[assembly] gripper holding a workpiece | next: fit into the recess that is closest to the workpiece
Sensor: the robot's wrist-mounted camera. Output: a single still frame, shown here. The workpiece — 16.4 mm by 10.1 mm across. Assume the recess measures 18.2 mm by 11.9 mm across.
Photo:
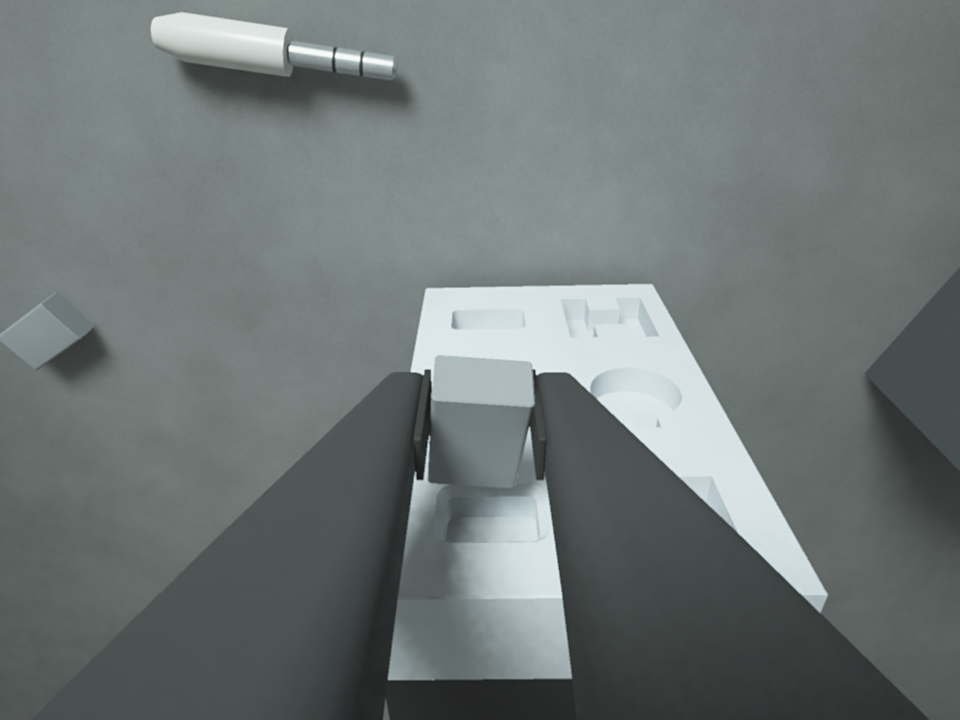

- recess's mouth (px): (491, 511)
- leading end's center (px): (472, 463)
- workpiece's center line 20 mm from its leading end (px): (481, 395)
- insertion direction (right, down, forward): [0.02, 0.85, 0.52]
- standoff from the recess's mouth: 9 mm
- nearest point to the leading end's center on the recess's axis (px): (490, 476)
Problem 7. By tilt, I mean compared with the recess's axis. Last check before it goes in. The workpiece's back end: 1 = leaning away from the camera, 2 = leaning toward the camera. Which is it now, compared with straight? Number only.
2
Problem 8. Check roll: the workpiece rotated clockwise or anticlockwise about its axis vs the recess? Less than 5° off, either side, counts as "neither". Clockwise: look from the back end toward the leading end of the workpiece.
neither
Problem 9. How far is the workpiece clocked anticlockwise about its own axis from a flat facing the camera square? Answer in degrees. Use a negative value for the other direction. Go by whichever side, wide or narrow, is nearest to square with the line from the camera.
5
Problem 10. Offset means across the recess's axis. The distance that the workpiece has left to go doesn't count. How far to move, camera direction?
4 mm toward the camera.
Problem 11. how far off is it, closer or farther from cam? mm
farther, 4 mm
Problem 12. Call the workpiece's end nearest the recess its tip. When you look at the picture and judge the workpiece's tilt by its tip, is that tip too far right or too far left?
The tip is too far left.
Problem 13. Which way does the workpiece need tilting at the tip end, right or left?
Right
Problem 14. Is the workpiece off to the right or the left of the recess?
It's off to the left.
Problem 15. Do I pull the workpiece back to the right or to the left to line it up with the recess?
right
